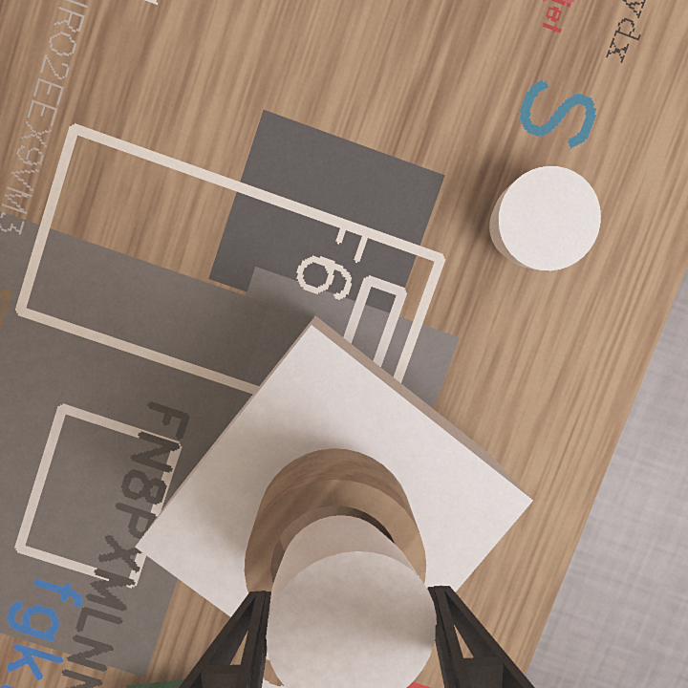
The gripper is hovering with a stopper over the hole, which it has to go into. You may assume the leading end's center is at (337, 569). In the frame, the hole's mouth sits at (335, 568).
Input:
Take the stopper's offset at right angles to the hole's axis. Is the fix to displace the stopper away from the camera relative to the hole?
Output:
Yes
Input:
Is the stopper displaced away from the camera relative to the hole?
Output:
No
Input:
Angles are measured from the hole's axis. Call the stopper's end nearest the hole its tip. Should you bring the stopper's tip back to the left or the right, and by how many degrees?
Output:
The right, 6.1°
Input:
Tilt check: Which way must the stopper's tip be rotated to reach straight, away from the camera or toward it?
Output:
The tip must be rotated 2.2° away from the camera.
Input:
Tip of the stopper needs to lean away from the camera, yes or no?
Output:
Yes
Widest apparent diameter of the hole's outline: 129 px
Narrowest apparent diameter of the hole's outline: 122 px
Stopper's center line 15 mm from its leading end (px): (346, 607)
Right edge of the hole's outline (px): (399, 566)
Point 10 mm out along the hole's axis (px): (336, 589)
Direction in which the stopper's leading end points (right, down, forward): [-0.13, -0.14, 0.98]
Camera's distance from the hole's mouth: 15.5 cm
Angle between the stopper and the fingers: 11.1°
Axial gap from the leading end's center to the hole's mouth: 9.5 mm
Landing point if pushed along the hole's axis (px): (337, 550)
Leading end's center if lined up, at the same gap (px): (336, 588)
